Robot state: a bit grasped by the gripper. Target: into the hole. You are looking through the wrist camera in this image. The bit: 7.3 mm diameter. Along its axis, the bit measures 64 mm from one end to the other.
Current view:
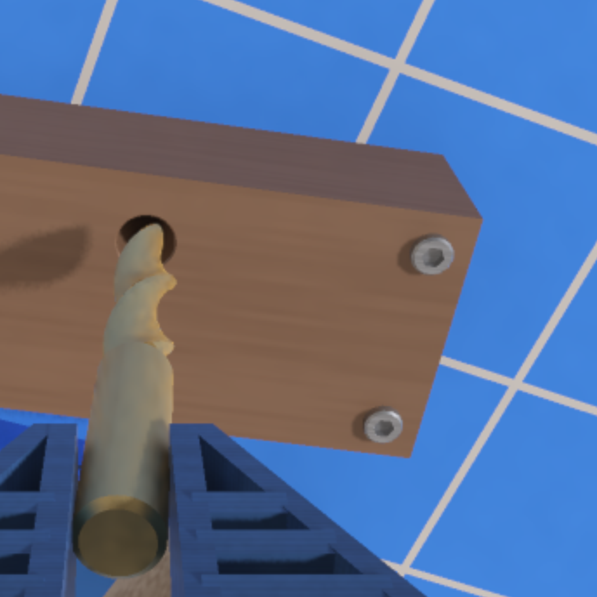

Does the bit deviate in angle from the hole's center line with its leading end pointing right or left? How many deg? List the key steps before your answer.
Leading end at [148, 250]
50 mm back along its center line: [127, 447]
If it were straight, that would be at [148, 497]
The difference has a component of 20.6 px left
At about 11.77 px/mm, that's 20.6 / 11.77 = 1.8 mm
Its back end leans asin(1.8 / 50) = 2° that way, so its leading end points right
Final answer: Right, 2°
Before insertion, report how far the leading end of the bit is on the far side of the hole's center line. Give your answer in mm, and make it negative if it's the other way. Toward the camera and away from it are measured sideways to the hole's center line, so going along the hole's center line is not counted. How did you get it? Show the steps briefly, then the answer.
Leading end at [148, 250], hole at [145, 242]
Gap along the axis ≈ 8.3 mm
Pushed straight in, it lands at [147, 223]
Its miss has a component of 19.5 px toward the camera
Scale that way ≈ 7.06 px/mm
Offset = 19.5 / 7.06 = 2.8 mm
Final answer: -2.8
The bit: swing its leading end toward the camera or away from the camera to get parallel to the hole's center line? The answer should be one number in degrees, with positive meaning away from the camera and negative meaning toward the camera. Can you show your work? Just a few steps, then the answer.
Leading end at [148, 250]
50 mm back along its center line: [127, 447]
If it were straight, that would be at [148, 497]
The difference has a component of 47.5 px toward the camera
At about 9.64 px/mm, that's 47.5 / 9.64 = 4.9 mm
Its back end leans asin(4.9 / 50) = 6° that way, so its leading end points away from the camera
Final answer: -6
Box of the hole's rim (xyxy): [116, 216, 174, 269]
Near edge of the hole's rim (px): [145, 216]
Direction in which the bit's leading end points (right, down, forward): [0.05, -0.39, 0.92]
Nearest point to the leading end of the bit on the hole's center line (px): [145, 270]
